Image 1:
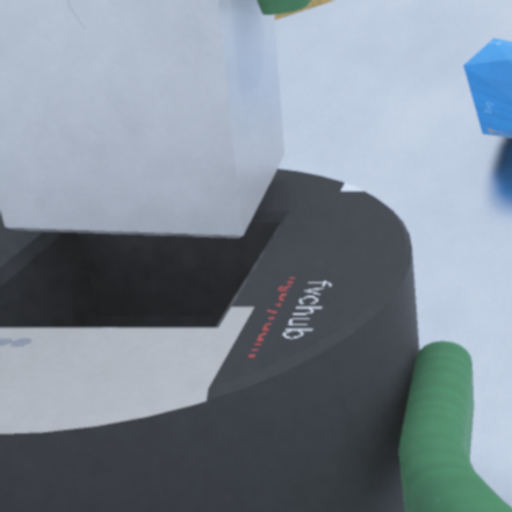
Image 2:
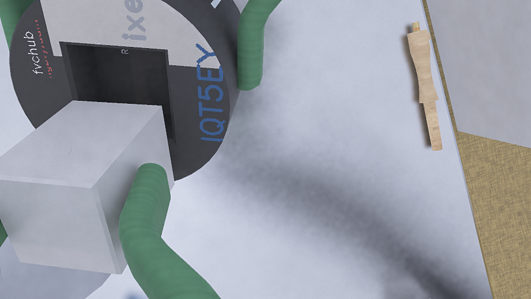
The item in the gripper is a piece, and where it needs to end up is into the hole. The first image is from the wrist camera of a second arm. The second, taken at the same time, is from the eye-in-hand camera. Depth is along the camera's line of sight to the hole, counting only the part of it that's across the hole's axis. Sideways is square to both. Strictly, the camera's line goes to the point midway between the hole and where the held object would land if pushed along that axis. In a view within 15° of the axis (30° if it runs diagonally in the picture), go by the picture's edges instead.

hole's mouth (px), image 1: [133, 261]
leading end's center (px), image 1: [162, 191]
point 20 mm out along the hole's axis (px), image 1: [89, 90]
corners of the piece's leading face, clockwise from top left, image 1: [16, 230], [98, 152], [279, 160], [238, 238]
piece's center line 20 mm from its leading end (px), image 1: [137, 32]
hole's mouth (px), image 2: [121, 95]
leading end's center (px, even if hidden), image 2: [126, 142]
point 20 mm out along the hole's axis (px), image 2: [88, 132]
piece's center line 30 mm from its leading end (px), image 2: [68, 209]
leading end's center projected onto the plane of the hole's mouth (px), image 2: [130, 136]
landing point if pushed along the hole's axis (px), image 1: [167, 215]

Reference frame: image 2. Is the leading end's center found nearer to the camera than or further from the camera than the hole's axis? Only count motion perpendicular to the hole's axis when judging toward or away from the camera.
further

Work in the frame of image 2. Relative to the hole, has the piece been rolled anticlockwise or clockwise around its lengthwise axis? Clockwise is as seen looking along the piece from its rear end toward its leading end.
anticlockwise

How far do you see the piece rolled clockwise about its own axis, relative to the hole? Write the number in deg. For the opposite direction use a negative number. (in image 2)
-3.7

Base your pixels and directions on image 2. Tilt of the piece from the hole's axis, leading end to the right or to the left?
right

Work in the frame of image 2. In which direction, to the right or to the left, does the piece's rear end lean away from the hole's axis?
left

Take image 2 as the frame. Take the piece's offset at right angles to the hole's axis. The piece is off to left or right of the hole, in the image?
Right

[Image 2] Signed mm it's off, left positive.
-9.0 mm
